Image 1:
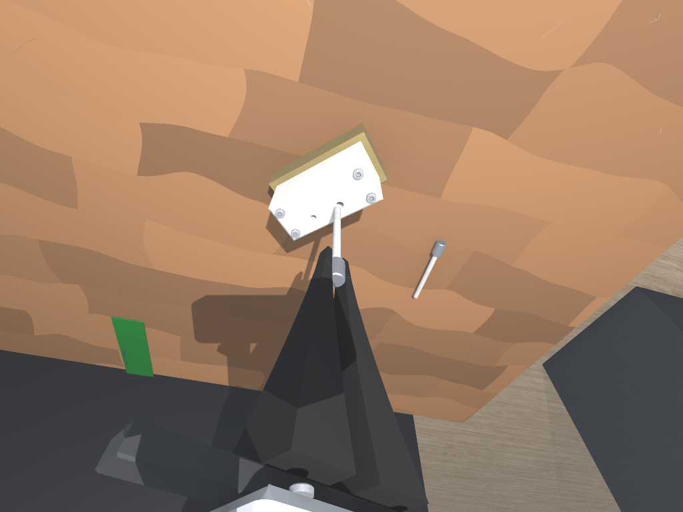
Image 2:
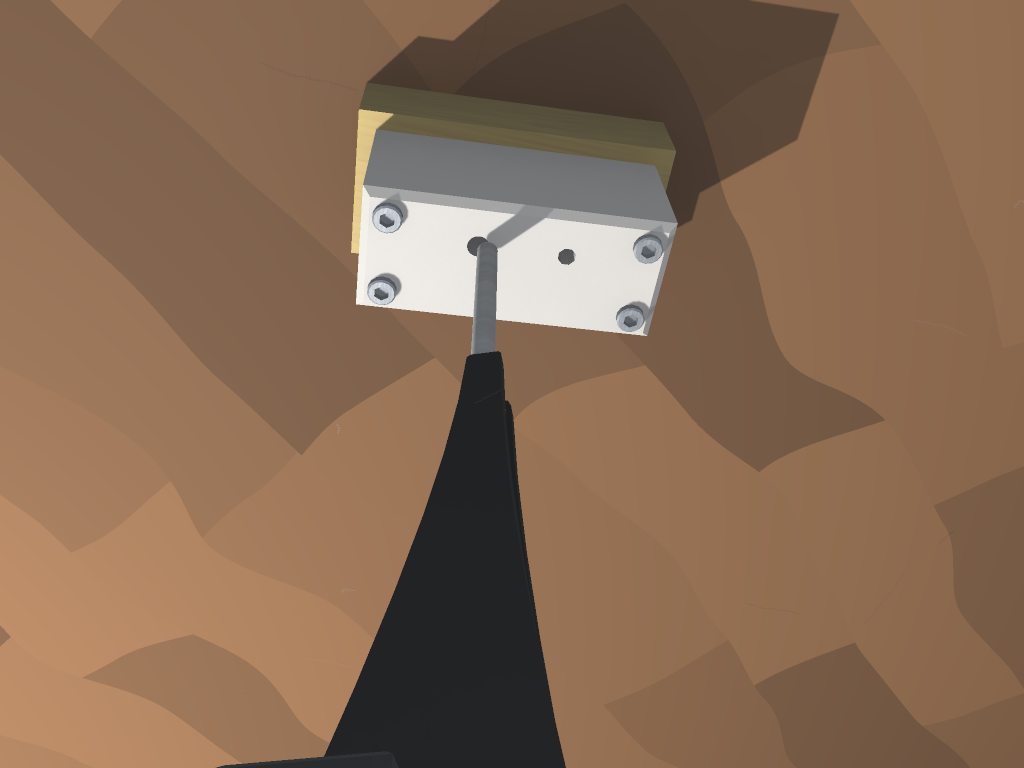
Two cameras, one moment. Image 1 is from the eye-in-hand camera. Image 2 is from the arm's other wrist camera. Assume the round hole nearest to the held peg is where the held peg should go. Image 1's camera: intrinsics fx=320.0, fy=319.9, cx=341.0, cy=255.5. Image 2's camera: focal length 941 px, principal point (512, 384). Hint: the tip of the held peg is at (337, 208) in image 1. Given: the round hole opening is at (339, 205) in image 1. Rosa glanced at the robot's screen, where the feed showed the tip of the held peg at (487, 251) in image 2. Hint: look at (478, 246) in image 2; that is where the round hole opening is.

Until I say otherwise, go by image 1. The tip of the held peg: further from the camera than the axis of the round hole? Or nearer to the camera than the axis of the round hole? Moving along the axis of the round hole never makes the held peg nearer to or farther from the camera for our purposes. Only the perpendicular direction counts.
further

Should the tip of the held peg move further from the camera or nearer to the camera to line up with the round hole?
nearer

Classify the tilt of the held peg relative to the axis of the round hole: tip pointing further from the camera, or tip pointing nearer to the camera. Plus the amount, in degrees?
2.0° further

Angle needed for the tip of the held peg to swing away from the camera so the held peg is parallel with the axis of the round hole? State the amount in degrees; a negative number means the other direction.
-2.0

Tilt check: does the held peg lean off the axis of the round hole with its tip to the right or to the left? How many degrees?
0.7° left

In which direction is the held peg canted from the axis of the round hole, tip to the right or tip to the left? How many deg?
0.7° left

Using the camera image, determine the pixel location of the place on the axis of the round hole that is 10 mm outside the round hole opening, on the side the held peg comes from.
(339, 213)

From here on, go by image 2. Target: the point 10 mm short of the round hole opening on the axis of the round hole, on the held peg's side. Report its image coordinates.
(478, 269)

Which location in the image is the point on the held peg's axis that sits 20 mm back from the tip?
(485, 301)

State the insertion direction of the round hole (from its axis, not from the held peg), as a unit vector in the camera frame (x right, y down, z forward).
[-0.03, -0.58, 0.81]

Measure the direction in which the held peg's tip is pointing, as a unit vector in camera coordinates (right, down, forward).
[0.00, -0.60, 0.80]

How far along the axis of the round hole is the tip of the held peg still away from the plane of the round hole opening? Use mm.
2 mm

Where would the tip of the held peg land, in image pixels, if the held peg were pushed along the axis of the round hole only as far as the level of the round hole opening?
(487, 245)

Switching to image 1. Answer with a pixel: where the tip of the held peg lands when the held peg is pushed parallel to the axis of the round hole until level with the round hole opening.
(337, 206)

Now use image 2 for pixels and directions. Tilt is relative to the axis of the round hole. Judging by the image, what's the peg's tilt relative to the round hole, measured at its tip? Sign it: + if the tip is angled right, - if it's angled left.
1.8°

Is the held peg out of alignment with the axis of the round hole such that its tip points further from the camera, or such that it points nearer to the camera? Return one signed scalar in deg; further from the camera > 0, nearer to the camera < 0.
-1.1
